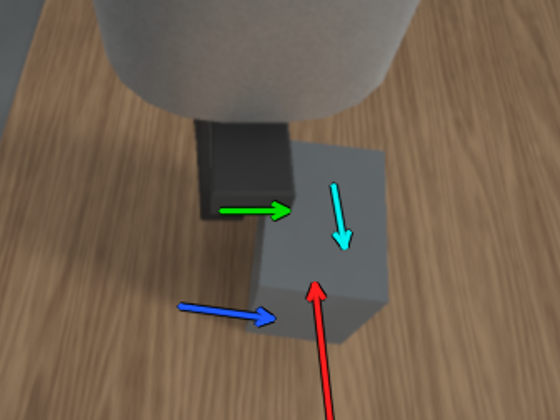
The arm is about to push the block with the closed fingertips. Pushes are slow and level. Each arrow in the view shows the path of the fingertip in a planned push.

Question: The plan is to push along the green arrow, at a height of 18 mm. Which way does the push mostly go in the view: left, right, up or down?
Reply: right

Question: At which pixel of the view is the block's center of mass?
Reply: [309, 248]

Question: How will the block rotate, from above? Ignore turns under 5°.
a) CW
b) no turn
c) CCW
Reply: a
